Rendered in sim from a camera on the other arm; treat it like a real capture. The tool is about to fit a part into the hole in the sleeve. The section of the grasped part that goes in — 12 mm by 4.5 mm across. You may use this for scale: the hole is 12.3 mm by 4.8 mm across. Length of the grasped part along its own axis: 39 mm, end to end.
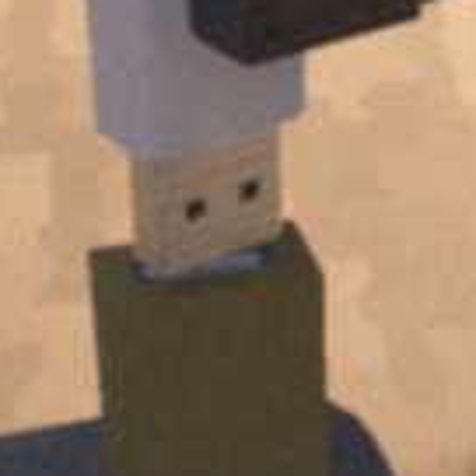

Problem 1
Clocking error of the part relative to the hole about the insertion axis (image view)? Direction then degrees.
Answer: CCW 21 deg
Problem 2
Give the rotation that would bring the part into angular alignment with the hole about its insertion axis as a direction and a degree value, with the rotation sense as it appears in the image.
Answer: clockwise 21 deg
